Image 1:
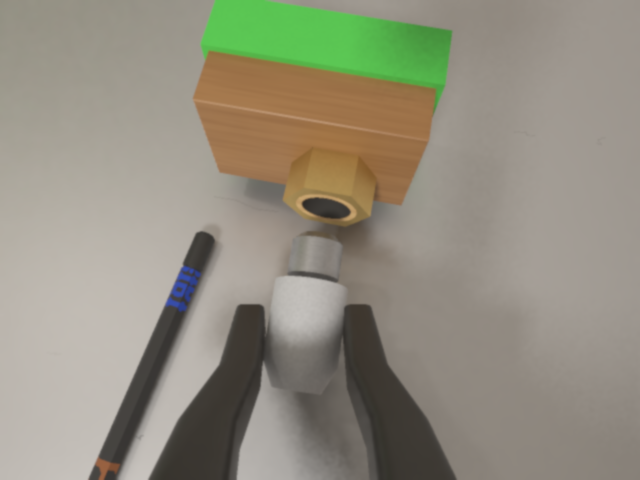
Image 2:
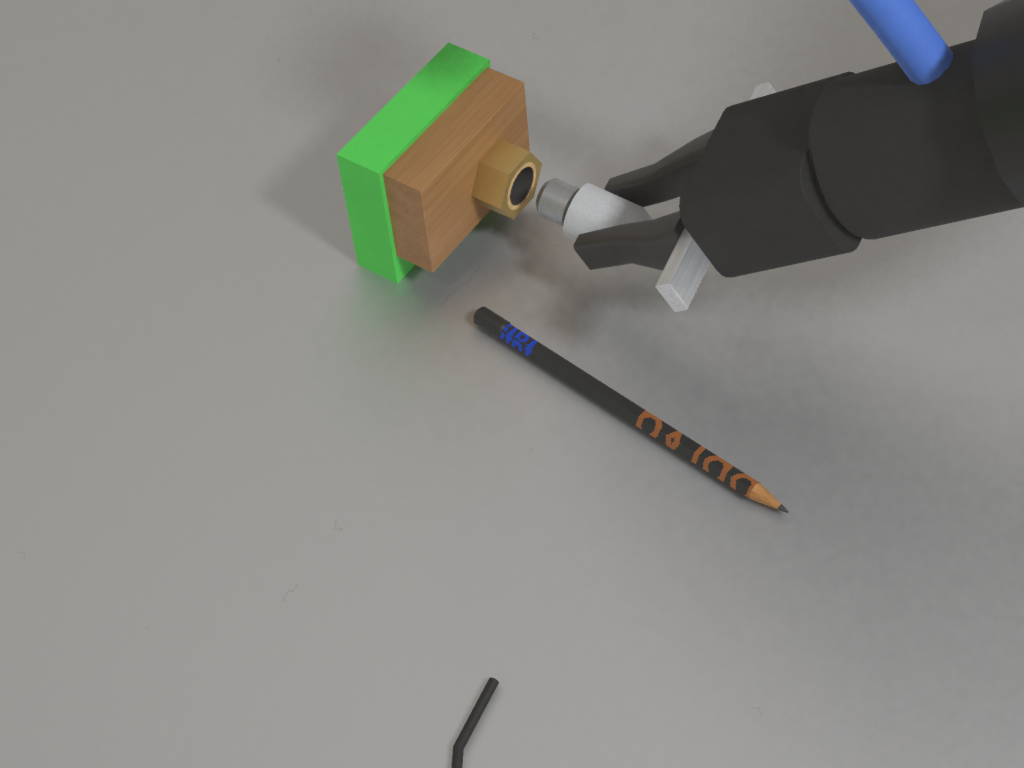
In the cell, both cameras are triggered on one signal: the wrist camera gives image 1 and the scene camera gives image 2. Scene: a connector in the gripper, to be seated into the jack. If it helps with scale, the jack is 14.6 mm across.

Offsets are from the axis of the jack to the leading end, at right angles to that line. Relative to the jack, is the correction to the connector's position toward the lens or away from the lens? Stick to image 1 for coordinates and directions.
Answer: Away from the lens
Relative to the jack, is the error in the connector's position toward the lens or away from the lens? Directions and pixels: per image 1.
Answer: Toward the lens
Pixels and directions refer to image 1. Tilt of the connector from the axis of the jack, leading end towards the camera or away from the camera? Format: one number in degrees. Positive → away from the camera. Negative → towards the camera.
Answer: -4
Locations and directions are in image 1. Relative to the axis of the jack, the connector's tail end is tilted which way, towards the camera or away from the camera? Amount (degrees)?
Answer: 4° away
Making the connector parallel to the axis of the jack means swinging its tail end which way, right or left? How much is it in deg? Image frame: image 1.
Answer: 3° left
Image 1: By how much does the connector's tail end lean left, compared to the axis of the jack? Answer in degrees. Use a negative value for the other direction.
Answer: -3
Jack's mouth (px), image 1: (326, 208)
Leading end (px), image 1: (318, 236)
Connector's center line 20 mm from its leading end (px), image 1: (308, 306)
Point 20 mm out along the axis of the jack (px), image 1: (312, 273)
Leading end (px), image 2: (543, 194)
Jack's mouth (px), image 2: (521, 186)
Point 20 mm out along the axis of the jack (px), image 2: (569, 207)
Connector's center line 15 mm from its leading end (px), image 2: (580, 211)
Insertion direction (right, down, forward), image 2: [-0.82, -0.41, 0.40]
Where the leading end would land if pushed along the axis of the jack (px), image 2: (521, 184)
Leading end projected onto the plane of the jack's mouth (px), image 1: (325, 206)
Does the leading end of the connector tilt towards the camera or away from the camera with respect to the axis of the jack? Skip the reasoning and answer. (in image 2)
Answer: Towards
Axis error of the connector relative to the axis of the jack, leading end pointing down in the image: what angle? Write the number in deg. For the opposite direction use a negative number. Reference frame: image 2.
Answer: -1
